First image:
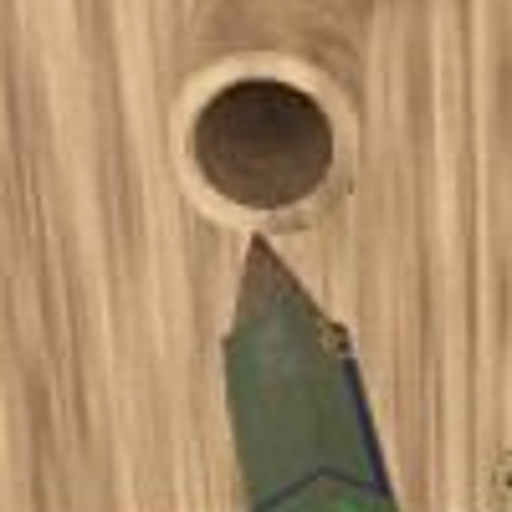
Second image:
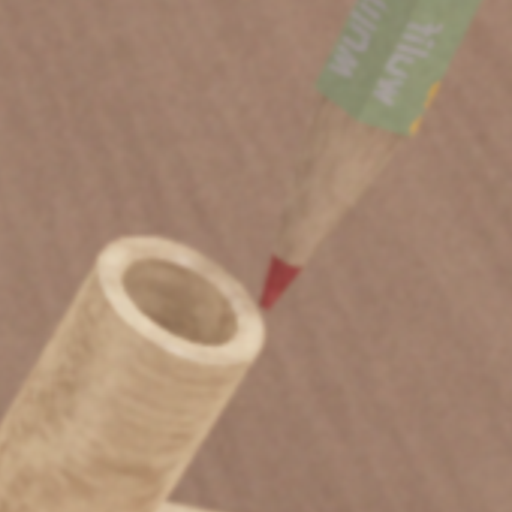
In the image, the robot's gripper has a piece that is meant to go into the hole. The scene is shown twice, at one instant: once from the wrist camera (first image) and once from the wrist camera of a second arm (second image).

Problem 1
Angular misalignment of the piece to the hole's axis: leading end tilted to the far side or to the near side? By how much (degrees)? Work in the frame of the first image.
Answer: far side, 1.6°
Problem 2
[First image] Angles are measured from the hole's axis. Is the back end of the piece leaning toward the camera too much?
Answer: Yes
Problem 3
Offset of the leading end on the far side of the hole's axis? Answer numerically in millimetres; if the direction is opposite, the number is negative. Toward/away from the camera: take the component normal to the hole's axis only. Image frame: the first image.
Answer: 6.6
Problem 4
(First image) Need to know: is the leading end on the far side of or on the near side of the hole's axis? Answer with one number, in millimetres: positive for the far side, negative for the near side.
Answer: 6.6
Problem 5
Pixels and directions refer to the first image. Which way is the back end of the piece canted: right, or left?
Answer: It's canted right.
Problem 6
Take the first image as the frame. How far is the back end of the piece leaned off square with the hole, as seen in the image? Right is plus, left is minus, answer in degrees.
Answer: 9.4°
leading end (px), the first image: x=256, y=237
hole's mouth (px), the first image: x=262, y=148
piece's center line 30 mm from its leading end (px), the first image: x=303, y=438
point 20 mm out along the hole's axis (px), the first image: x=244, y=270
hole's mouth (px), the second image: x=183, y=296
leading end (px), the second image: x=264, y=306
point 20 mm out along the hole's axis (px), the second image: x=295, y=112
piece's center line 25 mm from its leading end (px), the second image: x=395, y=48
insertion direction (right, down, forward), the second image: [-0.46, 0.76, 0.46]
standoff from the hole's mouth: 1.6 mm
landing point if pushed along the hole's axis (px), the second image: x=255, y=320
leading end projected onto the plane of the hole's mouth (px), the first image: x=258, y=228
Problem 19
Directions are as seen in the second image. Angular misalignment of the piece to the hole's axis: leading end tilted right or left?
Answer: right
